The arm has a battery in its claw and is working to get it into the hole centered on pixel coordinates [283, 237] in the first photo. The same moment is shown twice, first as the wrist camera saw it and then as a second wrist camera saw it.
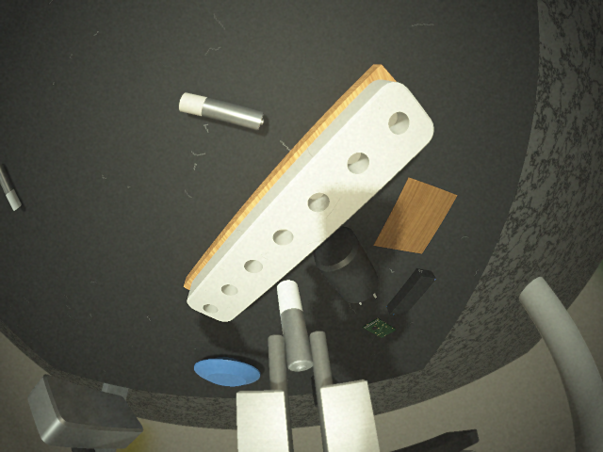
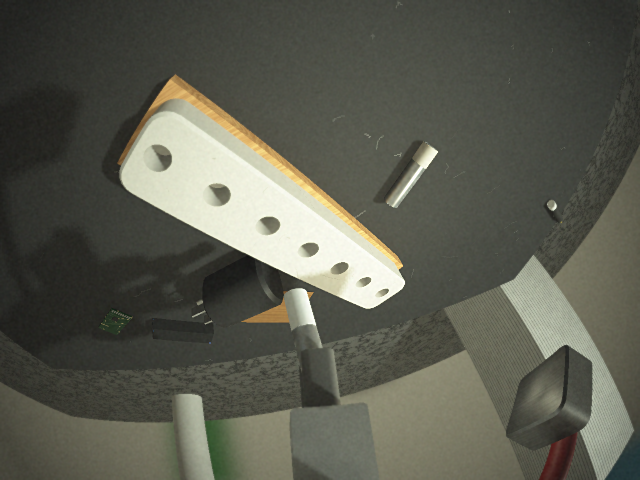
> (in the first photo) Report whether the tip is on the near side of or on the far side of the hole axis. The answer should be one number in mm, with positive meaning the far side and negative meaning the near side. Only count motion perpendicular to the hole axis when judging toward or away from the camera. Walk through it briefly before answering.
The first photo: tip at (287, 286), hole at (283, 237)
The second photo: tip at (295, 294), hole at (308, 250)
Let g be the gap along the axis, d the offset away from the first photo's camera, and s the offset to the right in the first photo
s ≈ 0.4 mm
In the first photo it looks 25.0 mm out along the axis: 0.61 g + 0.79 d = 25.0
In the second photo it looks 16.7 mm out along the axis: 0.76 g - 0.2 d + 0.62 s = 16.7
Solving: g = 24.9 mm, d = 12.4 mm
So: 12.4
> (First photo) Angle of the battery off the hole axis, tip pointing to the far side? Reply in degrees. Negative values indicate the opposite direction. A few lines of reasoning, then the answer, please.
Tip at (287, 286)
30 mm back along its center line: (295, 337)
If it were straight, that would be at (291, 338)
The difference has a component of 0.2 px to the near side
At about 1.12 px/mm, that's 0.2 / 1.12 = 0.2 mm
Its rear end leans asin(0.2 / 30) = 0° that way
So: 0
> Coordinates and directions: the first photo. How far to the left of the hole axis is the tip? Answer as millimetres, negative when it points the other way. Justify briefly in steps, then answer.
Tip at (287, 286), hole at (283, 237)
Gap along the axis ≈ 24.9 mm
Pushed straight in, it lands at (284, 254)
Its miss has a component of 0.8 px right
Scale that way ≈ 1.78 px/mm
Offset = 0.8 / 1.78 = 0.4 mm
So: -0.4
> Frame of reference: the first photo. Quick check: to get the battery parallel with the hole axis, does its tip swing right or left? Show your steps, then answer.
Tip at (287, 286)
30 mm back along its center line: (295, 337)
If it were straight, that would be at (291, 338)
The difference has a component of 4.7 px right
At about 2.36 px/mm, that's 4.7 / 2.36 = 2.0 mm
Its rear end leans asin(2.0 / 30) = 4° that way, so its tip points left
So: Right
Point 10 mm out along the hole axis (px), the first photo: (283, 249)
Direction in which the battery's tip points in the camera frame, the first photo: [-0.15, -0.55, 0.82]
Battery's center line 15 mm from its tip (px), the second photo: (302, 324)
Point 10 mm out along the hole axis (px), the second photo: (313, 264)
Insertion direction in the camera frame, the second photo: [-0.26, -0.69, 0.68]
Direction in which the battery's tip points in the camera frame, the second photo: [-0.25, -0.73, 0.63]
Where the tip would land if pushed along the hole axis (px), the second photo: (284, 253)
